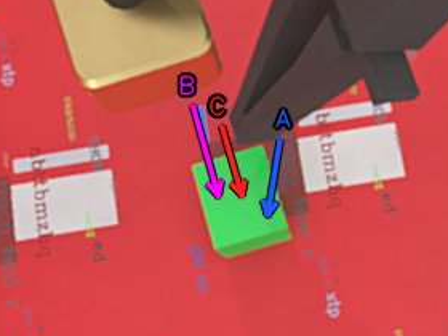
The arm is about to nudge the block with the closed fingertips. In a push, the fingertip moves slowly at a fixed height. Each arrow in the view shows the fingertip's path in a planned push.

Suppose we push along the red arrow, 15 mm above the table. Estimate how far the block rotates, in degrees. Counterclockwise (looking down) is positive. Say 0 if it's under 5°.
0
